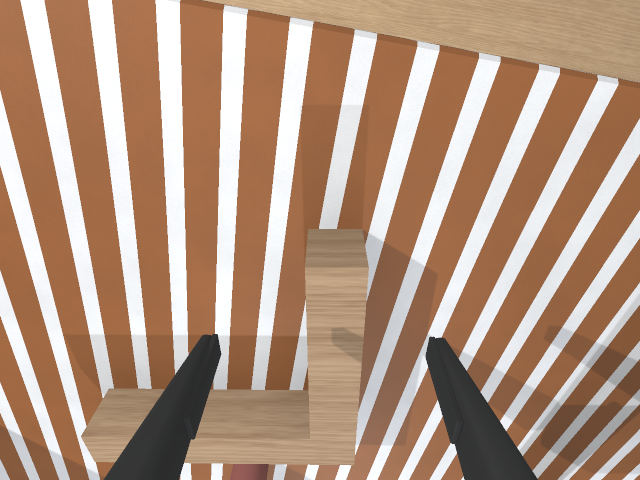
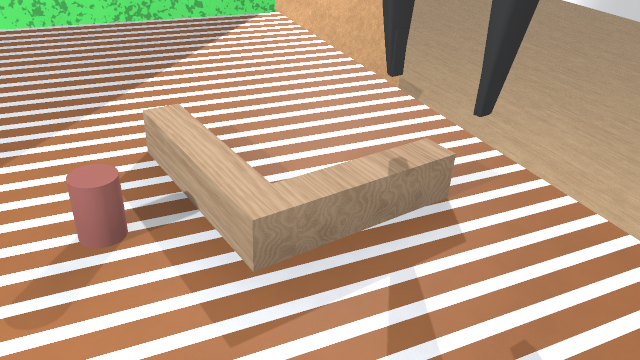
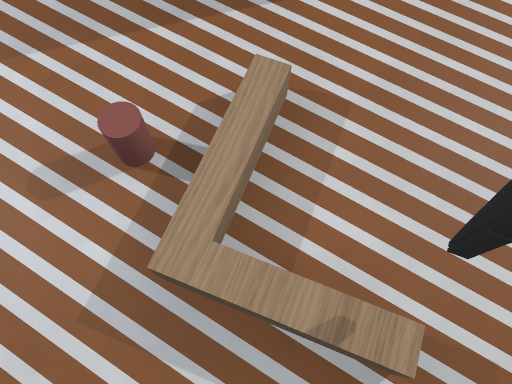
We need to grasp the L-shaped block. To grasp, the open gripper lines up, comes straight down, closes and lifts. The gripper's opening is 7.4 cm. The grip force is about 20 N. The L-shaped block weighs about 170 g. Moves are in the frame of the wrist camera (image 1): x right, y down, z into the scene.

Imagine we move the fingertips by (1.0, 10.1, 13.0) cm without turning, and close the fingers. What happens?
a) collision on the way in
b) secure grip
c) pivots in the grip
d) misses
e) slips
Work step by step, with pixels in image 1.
Open fingertips: (282, 435) and (387, 437)
Their height above the table: 1.1 cm
Way in: a finger hits the L-shaped block at (269, 464).
Answer: a

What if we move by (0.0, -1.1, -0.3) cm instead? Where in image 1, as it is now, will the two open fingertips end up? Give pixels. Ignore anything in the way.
(217, 314) and (429, 316)
